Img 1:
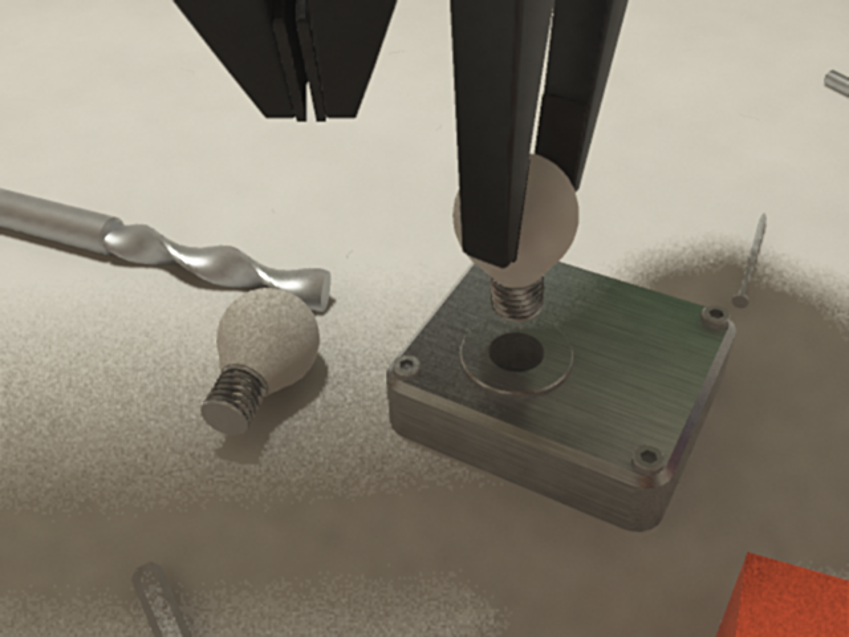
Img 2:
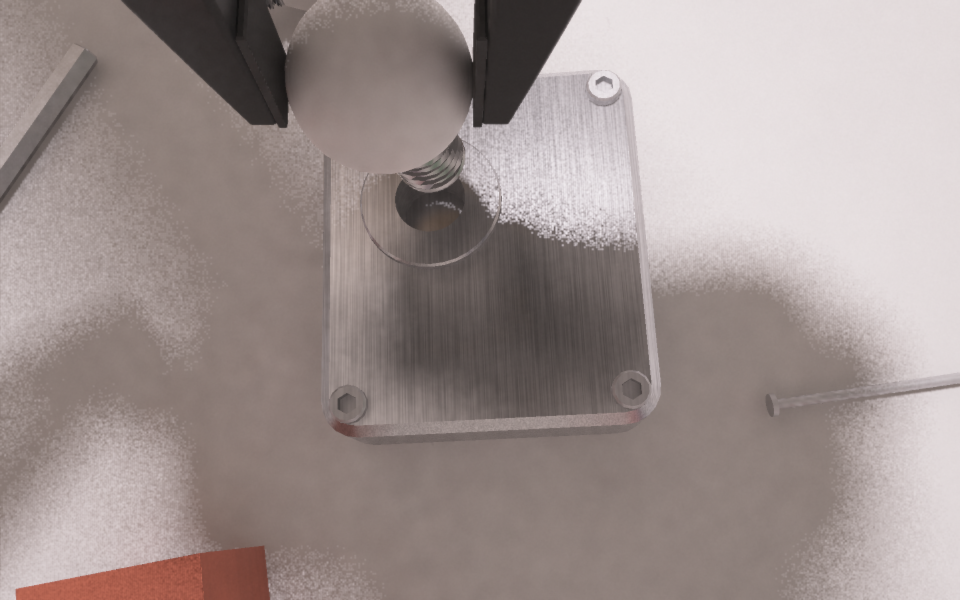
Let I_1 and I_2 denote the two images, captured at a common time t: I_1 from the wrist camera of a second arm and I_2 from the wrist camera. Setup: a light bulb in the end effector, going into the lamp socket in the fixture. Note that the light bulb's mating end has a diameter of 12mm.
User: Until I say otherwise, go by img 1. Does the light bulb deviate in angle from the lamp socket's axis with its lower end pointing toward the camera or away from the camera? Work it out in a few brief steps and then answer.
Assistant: Lower end at (517, 303)
10 mm back along its center line: (516, 273)
If it were straight, that would be at (519, 269)
The difference has a component of 3.7 px toward the camera
At about 2.98 px/mm, that's 3.7 / 2.98 = 1.2 mm
Its rear end leans asin(1.2 / 10) = 7° that way, so its lower end points away from the camera
So: Away
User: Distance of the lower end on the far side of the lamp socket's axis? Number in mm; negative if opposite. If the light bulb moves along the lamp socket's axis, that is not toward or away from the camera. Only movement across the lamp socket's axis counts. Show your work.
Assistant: Img 1: lower end at (517, 303), lamp socket at (516, 351)
Img 2: lower end at (432, 161), lamp socket at (429, 198)
Let g be the gap along the axis, d the offset away from img 1's camera, and s the offset to the right in img 1
s ≈ -0.3 mm
In img 1 it looks 10.8 mm out along the axis: 0.71 g + 0.71 d = 10.8
In img 2 it looks 2.4 mm across the axis (right is positive): 0.99 d + 0.12 s = 2.4
Solving: g = 12.8 mm, d = 2.5 mm
So: 2.5
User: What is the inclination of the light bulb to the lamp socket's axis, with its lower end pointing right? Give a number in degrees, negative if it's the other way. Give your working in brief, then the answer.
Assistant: Lower end at (517, 303)
10 mm back along its center line: (516, 273)
If it were straight, that would be at (519, 269)
The difference has a component of 2.2 px left
At about 4.66 px/mm, that's 2.2 / 4.66 = 0.5 mm
Its rear end leans asin(0.5 / 10) = 3° that way, so its lower end points right
So: 3
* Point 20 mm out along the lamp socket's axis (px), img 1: (519, 286)
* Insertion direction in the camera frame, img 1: [0.03, 0.73, 0.68]
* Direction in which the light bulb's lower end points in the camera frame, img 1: [0.09, 0.64, 0.76]
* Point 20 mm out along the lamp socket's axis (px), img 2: (413, 149)
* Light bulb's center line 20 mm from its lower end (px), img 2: (396, 104)
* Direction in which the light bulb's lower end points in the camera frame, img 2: [0.20, 0.24, 0.95]
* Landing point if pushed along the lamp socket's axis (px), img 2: (441, 191)
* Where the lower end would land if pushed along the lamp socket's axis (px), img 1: (515, 344)
